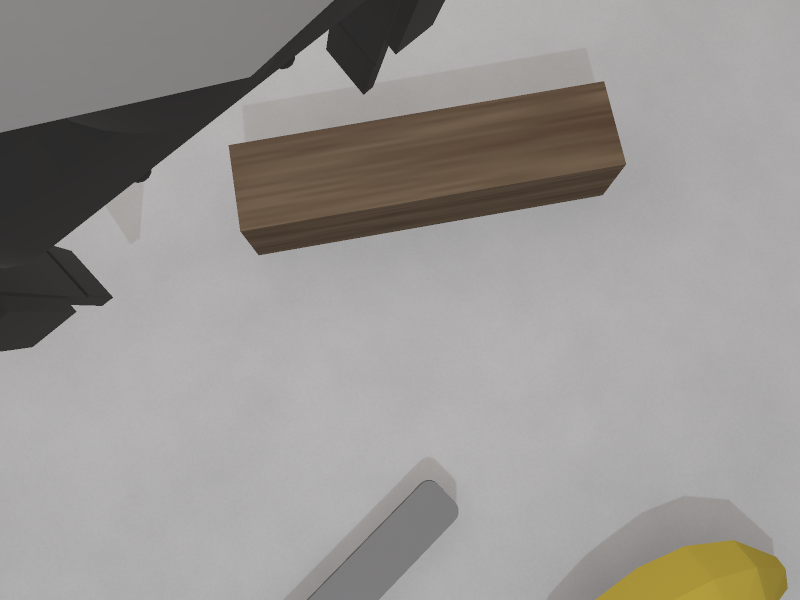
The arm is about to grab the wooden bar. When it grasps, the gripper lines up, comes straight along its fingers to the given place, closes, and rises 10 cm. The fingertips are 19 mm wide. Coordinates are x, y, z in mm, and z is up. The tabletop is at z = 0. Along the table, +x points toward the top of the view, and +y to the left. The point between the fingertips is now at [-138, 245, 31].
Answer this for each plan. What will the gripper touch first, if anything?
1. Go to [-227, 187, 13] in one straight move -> The wooden bar
